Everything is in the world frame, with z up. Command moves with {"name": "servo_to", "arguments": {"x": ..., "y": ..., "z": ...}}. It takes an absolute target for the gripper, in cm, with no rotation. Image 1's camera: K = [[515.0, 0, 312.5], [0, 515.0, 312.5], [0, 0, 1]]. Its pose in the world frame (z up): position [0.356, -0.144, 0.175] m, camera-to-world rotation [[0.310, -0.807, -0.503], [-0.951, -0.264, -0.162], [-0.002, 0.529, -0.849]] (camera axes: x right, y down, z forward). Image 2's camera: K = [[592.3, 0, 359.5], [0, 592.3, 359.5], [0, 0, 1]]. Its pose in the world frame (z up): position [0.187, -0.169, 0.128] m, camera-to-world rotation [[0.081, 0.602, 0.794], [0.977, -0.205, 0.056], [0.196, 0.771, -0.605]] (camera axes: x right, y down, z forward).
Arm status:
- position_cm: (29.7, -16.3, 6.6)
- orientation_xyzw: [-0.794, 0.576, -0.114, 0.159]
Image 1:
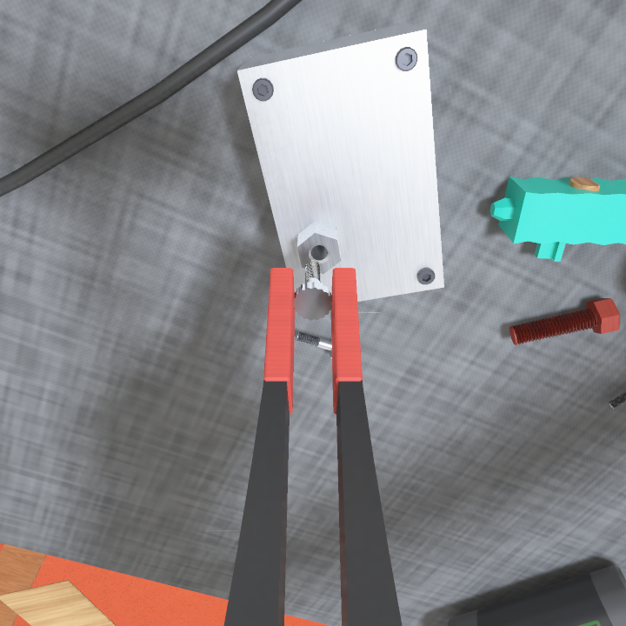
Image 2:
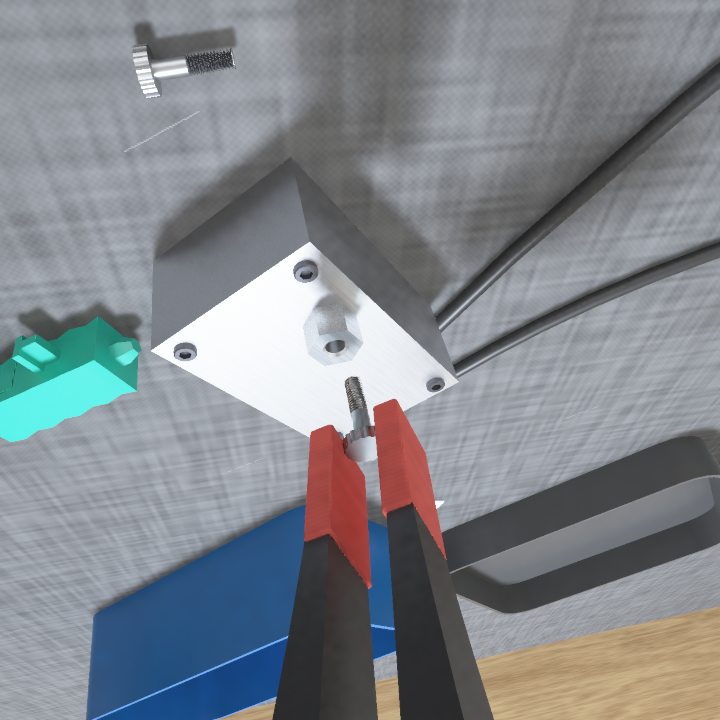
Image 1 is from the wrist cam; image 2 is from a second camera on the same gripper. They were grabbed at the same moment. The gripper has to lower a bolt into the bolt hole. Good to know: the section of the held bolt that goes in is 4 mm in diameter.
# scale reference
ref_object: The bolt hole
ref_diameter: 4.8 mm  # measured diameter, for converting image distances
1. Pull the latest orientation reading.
[-0.794, 0.576, -0.114, 0.159]

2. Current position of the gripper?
(29.7, -16.3, 6.6)
